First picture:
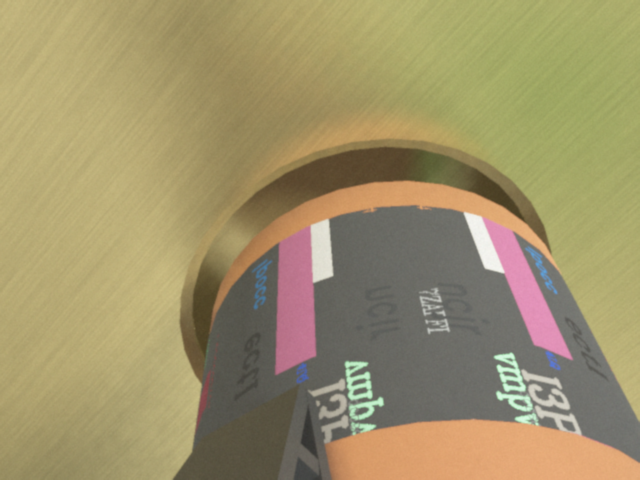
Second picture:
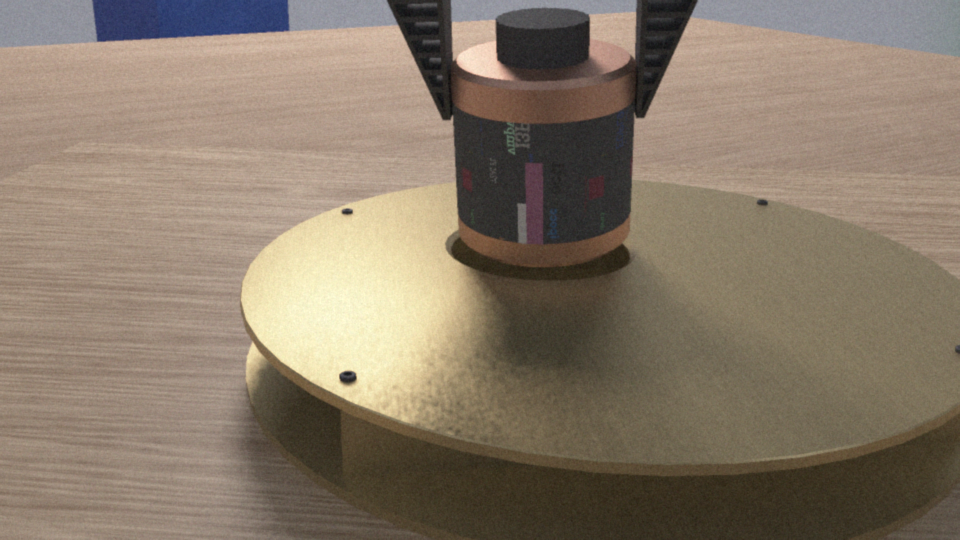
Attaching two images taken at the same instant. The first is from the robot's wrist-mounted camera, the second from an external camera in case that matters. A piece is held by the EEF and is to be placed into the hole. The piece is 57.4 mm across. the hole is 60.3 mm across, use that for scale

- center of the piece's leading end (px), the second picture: (543, 231)
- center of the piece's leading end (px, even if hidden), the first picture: (387, 328)
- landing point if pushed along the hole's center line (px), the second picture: (543, 244)
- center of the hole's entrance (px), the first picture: (371, 313)
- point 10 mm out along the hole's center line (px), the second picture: (541, 217)
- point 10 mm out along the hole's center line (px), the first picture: (384, 351)
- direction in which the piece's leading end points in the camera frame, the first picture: [-0.03, -0.54, 0.84]
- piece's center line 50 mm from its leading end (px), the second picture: (542, 86)
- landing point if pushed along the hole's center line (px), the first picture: (381, 311)
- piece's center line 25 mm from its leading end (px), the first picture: (406, 446)
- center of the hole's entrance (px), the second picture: (540, 245)
